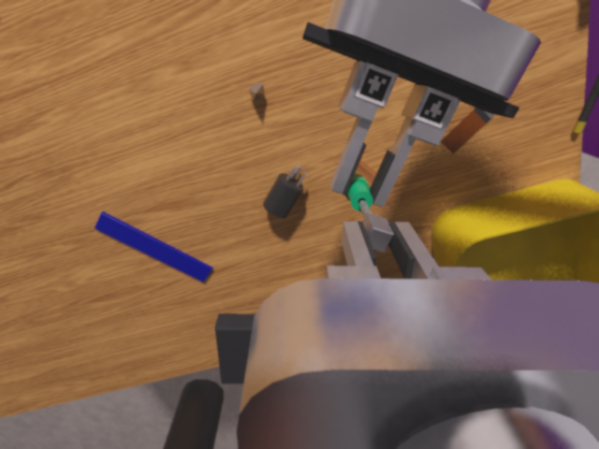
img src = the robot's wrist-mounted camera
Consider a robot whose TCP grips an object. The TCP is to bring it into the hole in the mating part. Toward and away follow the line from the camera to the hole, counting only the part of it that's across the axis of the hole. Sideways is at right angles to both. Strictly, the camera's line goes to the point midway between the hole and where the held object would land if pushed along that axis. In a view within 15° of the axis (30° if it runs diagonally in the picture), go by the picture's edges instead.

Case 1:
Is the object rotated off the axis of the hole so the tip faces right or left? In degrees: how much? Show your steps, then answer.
Tip at (362, 202)
30 mm back along its center line: (372, 227)
If it were straight, that would be at (373, 227)
The difference has a component of 0.4 px left
At about 2.19 px/mm, that's 0.4 / 2.19 = 0.2 mm
Its rear end leans asin(0.2 / 30) = 0° that way
Answer: 0°
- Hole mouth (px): (361, 201)
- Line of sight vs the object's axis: 25°
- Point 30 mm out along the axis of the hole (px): (373, 226)
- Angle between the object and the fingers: 0°
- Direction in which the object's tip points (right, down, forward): [0.00, -0.45, 0.89]
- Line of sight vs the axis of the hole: 25°
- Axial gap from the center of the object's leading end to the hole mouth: 0.8 mm
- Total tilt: 0°
